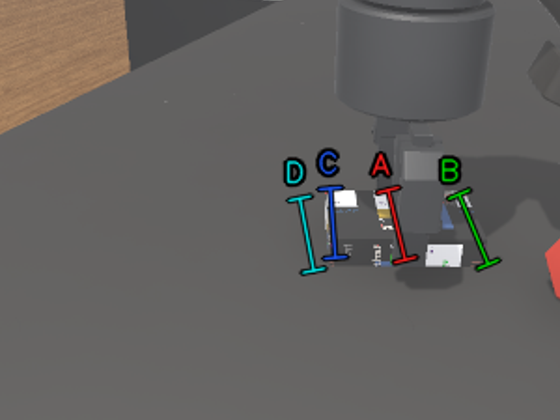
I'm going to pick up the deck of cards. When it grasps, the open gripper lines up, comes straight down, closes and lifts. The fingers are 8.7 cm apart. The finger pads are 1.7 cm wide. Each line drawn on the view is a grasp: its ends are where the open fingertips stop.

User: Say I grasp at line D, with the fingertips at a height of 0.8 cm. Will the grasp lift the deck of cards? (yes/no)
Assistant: no
